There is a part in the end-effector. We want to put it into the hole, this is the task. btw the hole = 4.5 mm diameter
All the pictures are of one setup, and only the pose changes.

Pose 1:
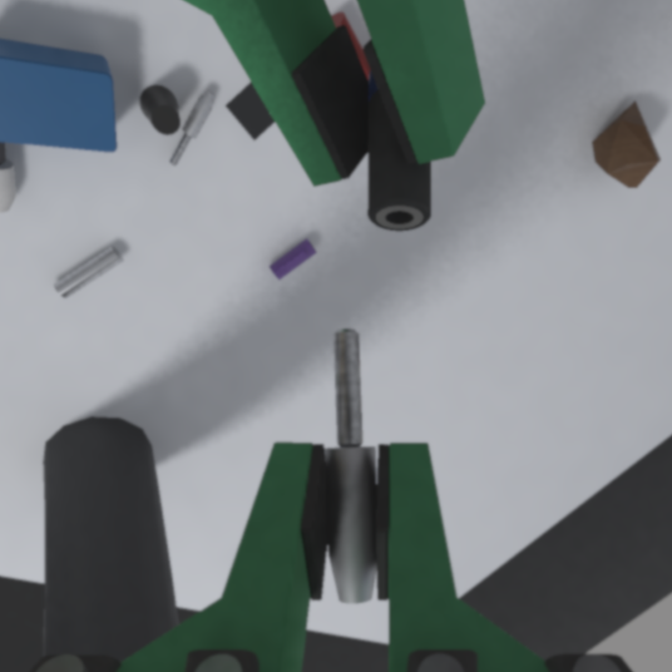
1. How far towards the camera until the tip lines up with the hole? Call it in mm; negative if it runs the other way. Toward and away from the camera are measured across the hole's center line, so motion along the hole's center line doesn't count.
1.9
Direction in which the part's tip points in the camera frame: [-0.04, -1.00, 0.01]

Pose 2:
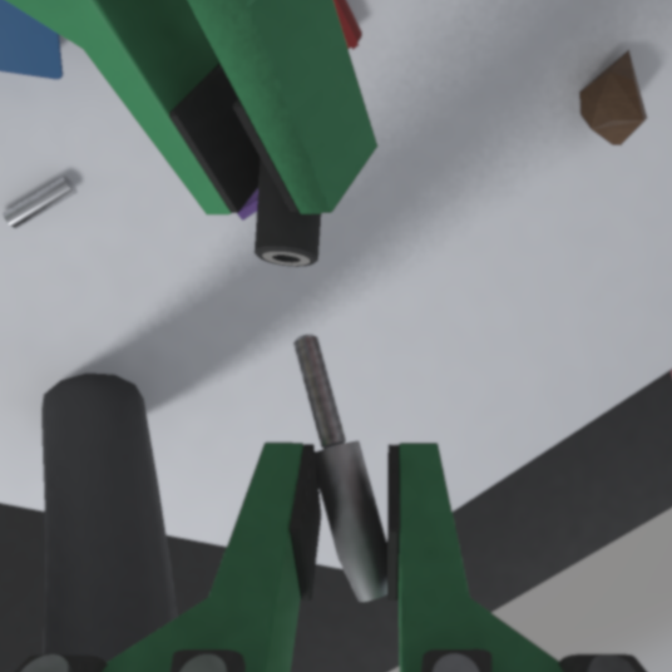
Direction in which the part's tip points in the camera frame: [-0.27, -0.96, 0.09]
